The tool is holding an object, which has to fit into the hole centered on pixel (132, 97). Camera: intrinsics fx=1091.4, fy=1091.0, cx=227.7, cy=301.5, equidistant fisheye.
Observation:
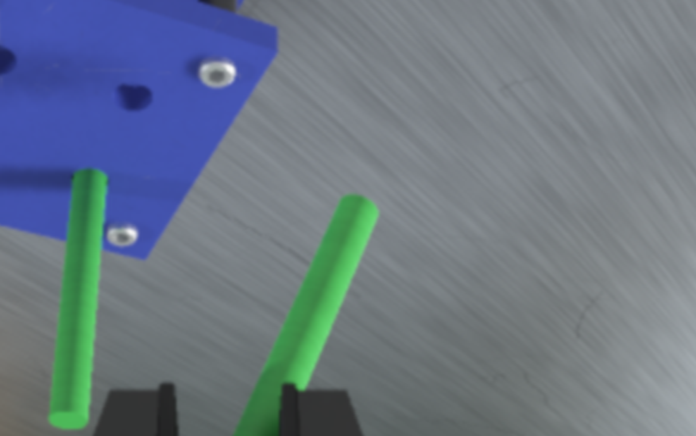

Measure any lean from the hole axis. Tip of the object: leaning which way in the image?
Right

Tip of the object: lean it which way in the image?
Left

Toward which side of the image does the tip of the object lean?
Right

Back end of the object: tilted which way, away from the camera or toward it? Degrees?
Toward the camera, 3°

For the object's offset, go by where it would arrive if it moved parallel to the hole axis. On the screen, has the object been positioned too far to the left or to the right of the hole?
It has been positioned too far to the right.

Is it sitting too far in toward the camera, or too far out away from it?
Too far in toward the camera

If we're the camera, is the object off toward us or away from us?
toward us
